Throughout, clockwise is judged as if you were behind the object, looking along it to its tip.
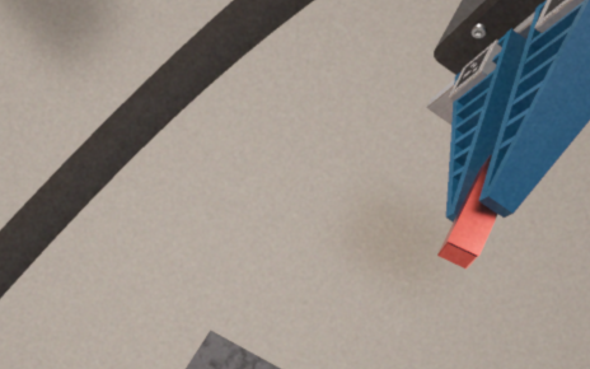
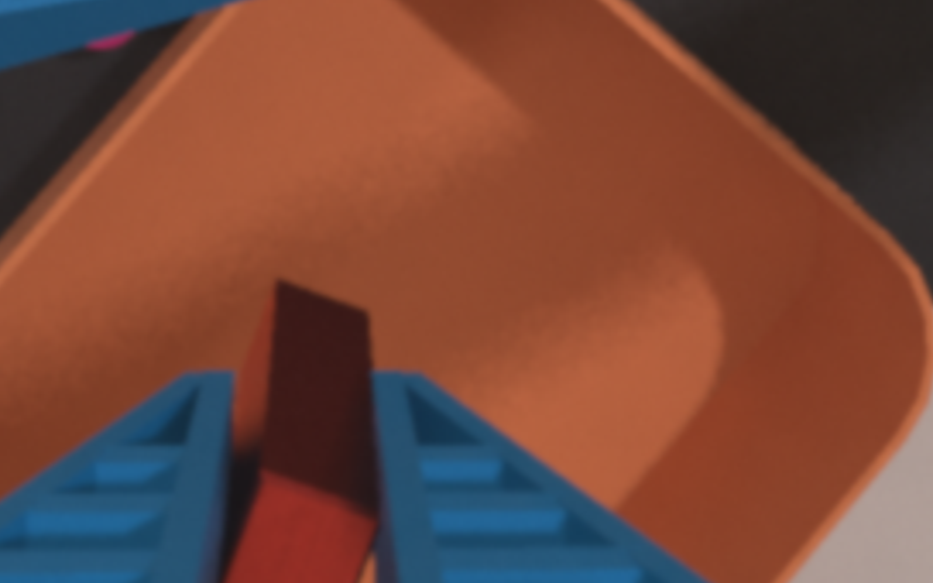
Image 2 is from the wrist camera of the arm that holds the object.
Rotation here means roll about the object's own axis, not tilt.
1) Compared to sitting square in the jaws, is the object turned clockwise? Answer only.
yes

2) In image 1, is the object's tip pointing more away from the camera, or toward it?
toward
